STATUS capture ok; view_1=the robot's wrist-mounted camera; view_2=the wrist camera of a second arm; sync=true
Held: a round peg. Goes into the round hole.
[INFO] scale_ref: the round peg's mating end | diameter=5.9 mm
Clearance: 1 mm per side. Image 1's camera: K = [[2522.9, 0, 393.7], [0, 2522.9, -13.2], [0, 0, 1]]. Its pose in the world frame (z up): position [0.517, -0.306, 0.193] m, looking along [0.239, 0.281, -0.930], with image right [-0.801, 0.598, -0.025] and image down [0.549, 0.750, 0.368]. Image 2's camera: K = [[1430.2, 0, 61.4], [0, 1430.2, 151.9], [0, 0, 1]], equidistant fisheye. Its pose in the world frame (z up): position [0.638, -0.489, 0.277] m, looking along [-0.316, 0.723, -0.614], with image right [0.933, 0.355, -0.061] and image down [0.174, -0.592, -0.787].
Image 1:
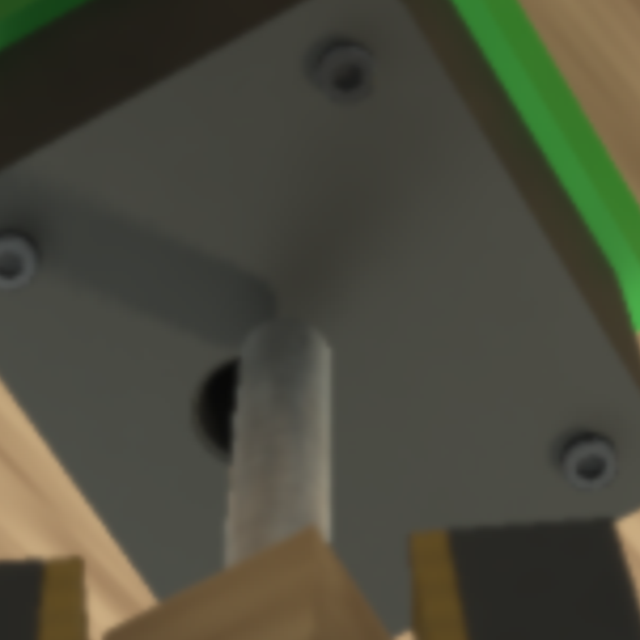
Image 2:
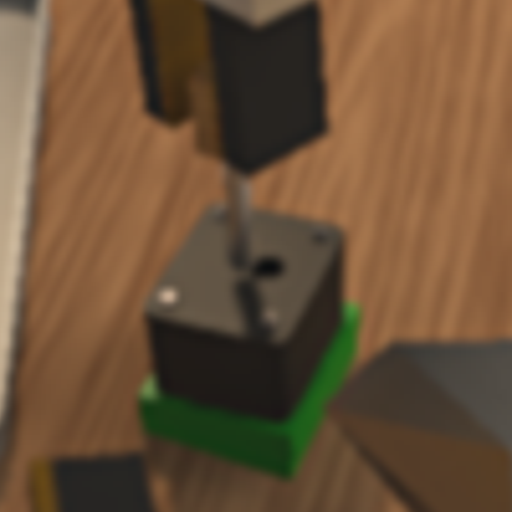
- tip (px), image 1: [285, 358]
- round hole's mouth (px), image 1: [255, 411]
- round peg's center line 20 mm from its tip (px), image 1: [277, 515]
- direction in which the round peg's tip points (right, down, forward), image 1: [-0.02, -0.32, 0.95]
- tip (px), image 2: [241, 262]
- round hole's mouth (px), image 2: [267, 267]
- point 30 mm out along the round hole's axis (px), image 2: [260, 167]
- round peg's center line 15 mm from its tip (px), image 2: [238, 214]
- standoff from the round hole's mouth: 4 mm
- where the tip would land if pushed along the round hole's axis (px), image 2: [242, 274]
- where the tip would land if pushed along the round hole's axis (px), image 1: [284, 331]
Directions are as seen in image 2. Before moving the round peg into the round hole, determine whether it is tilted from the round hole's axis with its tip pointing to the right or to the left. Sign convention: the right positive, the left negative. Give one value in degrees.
-1
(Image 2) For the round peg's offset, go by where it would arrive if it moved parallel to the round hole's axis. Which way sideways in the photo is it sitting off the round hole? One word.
left
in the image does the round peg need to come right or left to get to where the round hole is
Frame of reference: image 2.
right
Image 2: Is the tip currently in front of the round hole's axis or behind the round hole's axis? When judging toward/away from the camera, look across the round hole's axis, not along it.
in front
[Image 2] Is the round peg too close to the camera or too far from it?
Too close
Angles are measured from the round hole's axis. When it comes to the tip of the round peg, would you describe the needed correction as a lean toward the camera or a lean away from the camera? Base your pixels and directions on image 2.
Toward
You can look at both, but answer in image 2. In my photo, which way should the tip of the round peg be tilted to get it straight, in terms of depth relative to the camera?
Toward the camera
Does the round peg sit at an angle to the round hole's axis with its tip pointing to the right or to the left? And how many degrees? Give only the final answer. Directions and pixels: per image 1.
2° right
